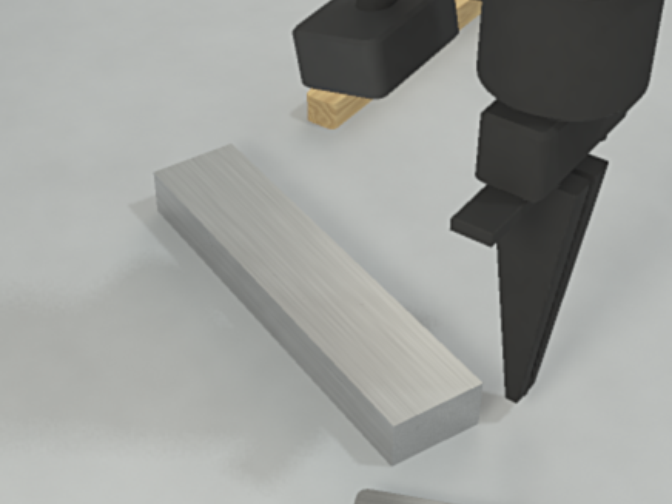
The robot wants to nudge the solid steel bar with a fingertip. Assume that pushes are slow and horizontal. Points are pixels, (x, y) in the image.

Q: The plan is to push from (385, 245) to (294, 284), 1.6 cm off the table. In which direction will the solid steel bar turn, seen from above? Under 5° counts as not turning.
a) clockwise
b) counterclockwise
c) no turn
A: c
